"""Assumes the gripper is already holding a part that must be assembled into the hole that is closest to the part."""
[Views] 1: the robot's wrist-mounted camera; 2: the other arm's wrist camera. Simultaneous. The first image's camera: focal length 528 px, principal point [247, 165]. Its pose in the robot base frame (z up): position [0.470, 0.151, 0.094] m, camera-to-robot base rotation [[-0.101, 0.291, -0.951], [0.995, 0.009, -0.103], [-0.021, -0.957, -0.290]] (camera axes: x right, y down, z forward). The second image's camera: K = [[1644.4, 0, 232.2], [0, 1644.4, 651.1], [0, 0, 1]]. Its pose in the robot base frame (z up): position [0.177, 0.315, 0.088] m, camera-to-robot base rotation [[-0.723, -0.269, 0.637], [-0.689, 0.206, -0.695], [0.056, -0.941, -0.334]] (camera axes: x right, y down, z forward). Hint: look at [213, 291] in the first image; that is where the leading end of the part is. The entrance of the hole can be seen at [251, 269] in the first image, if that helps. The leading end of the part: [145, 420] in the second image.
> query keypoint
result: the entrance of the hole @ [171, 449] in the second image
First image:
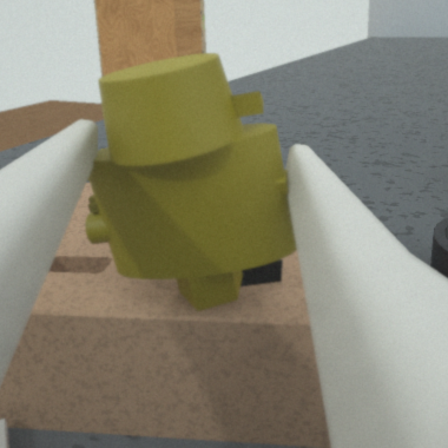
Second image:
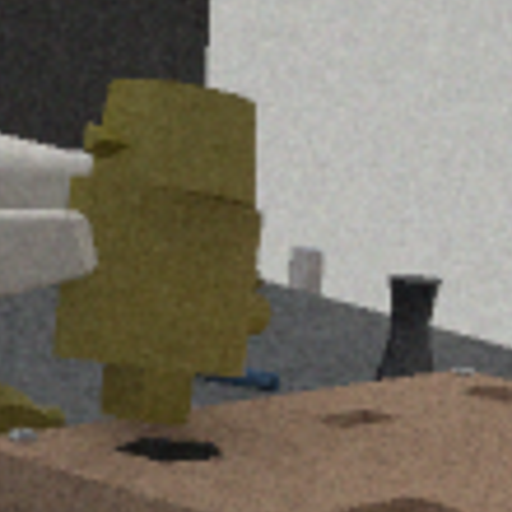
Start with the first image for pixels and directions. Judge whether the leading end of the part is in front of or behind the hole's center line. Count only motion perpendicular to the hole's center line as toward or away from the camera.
in front

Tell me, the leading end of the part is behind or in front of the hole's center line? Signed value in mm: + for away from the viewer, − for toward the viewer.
-12.2

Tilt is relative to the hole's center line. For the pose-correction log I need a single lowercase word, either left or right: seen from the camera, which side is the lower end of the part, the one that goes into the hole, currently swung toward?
right

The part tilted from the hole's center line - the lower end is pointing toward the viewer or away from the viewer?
away

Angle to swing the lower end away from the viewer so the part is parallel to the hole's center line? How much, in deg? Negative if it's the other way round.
-2

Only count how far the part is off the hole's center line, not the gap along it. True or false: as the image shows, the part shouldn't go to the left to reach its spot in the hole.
True

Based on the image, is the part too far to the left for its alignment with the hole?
Yes

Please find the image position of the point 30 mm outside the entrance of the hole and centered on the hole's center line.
[248, 152]

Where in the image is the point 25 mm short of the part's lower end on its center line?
[188, 189]

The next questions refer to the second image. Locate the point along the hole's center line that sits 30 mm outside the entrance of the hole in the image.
[180, 250]

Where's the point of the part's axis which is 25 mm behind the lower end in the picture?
[164, 263]

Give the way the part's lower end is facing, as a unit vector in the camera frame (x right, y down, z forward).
[-0.13, 0.97, 0.18]

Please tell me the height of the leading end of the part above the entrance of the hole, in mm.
1.3 mm

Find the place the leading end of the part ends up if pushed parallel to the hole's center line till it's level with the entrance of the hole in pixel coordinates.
[145, 428]

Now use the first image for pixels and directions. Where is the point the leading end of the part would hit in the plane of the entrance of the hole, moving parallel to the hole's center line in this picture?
[213, 297]
